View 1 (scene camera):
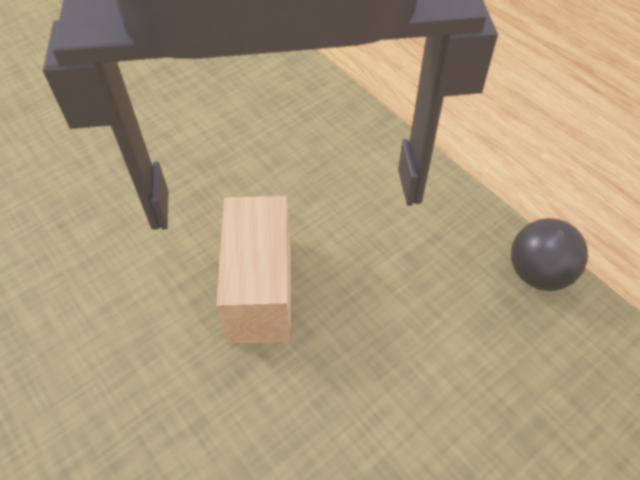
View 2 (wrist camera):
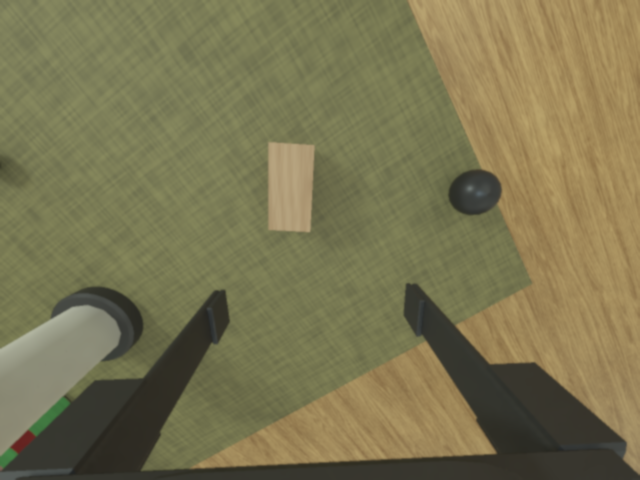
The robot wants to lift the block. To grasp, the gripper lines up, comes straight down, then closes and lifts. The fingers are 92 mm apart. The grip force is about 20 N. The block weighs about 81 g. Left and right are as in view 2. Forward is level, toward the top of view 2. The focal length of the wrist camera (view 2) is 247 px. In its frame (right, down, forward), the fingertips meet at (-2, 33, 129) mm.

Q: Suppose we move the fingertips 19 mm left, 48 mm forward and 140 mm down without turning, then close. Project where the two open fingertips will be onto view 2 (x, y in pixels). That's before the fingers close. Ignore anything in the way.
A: (250, 189) and (341, 187)

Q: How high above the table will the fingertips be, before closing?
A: 12 mm

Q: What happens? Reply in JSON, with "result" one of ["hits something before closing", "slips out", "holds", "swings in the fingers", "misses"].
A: {"result": "holds"}

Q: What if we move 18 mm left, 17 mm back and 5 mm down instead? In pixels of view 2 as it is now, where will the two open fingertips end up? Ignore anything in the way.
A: (200, 329) and (366, 323)

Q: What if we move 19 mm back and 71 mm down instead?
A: (259, 280) and (371, 276)

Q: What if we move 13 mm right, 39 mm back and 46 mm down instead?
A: (271, 319) and (394, 314)

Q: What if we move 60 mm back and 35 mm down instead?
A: (252, 353) and (379, 348)
